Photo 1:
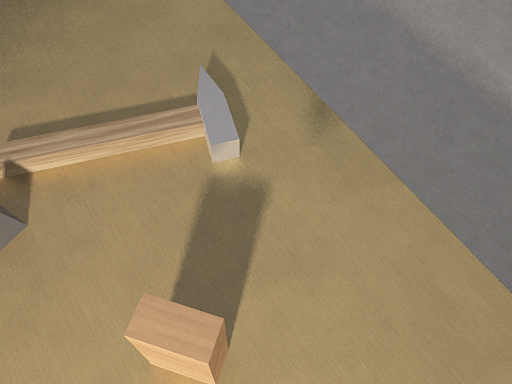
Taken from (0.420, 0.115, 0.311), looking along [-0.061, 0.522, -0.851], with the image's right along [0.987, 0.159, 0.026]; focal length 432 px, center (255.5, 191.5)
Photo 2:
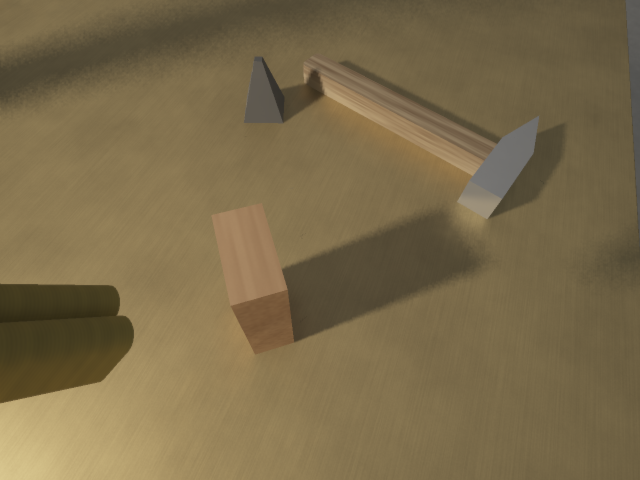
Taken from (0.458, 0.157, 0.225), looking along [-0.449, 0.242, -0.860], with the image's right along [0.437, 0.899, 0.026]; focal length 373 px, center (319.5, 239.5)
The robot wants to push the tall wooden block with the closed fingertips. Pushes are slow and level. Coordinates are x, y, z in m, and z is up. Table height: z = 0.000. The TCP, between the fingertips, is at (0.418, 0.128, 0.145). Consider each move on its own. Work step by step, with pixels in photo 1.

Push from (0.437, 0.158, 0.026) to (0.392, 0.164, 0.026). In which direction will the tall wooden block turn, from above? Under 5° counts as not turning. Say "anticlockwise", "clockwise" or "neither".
Center of mass: (183, 344)
Path: (282, 381) to (213, 358)
The line of the push goes through the center of mass.
That leaves almost no lever to turn it.
Answer: neither

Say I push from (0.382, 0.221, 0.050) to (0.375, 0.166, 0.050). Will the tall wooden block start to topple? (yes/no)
Center of mass: (183, 344)
Path: (214, 257) to (181, 340)
The push is 0.050 m up, and the edge of the base is 0.012 m past the center of mass.
Tipping takes table friction over about 0.2, and most tables have more.
Answer: yes

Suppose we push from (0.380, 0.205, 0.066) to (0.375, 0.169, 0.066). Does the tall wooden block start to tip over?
Center of mass: (183, 344)
Path: (203, 269) to (179, 329)
The push is 0.066 m up, and the edge of the base is 0.012 m past the center of mass.
Tipping takes table friction over about 0.2, and most tables have more.
Answer: Yes.
